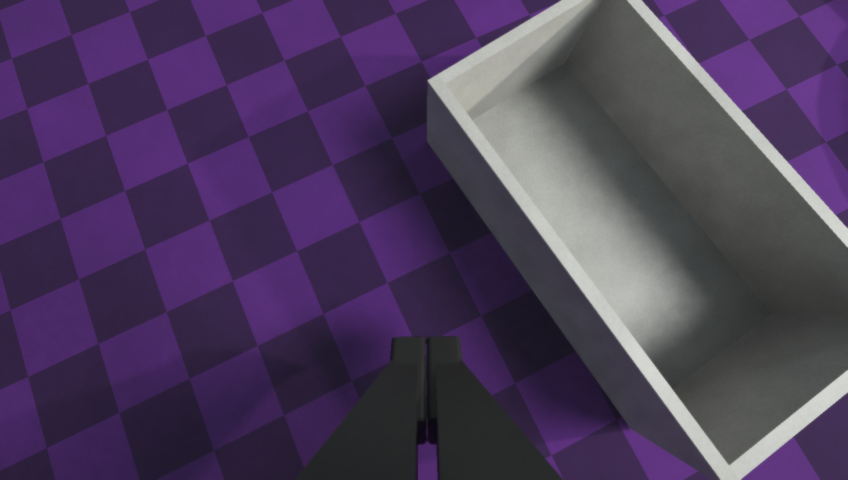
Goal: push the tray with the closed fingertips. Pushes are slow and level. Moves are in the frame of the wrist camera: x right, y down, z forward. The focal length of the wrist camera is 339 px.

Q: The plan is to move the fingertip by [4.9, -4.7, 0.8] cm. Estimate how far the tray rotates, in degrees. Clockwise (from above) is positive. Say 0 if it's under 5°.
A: 8

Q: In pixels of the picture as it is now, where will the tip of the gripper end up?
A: [573, 199]

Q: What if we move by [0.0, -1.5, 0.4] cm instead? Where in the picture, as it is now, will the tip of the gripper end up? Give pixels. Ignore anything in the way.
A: [425, 298]
